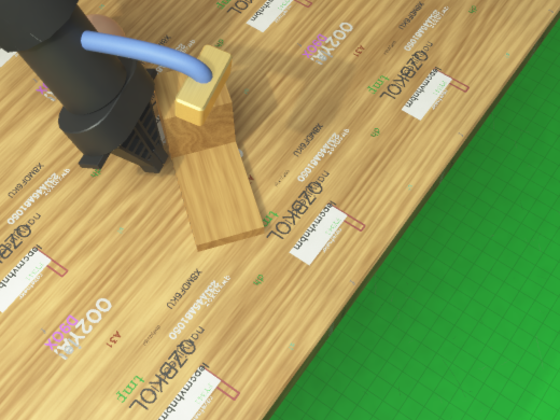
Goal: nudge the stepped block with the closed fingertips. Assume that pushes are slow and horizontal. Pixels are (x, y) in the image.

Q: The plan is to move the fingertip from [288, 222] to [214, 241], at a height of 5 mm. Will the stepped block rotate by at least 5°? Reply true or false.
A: true
